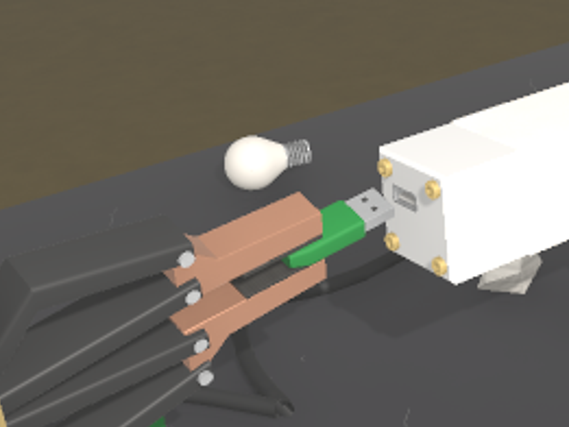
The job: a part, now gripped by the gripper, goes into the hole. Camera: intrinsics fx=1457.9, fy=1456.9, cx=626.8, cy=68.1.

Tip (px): (384, 201)
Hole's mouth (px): (404, 198)
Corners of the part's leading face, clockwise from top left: (373, 187), (394, 206), (395, 216), (373, 197)
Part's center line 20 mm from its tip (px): (332, 228)
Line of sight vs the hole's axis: 60.5°
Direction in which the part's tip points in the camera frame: [0.73, -0.37, 0.57]
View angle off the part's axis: 65.8°
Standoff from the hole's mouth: 6.8 mm
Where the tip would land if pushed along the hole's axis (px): (401, 195)
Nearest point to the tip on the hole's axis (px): (387, 204)
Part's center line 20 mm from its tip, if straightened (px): (331, 220)

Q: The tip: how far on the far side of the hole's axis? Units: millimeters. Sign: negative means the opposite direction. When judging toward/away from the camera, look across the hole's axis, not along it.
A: 1.4

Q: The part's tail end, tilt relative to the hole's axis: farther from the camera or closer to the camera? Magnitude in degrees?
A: Farther, 4.3°

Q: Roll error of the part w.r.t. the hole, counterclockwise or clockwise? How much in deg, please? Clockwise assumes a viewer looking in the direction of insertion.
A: Hard to tell from this view: probably between 35.0° clockwise and 7.0° clockwise. A closer look or another angle would help.

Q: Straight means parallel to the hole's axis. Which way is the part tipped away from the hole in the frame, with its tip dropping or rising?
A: rising

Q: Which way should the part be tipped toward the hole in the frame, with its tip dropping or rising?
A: dropping
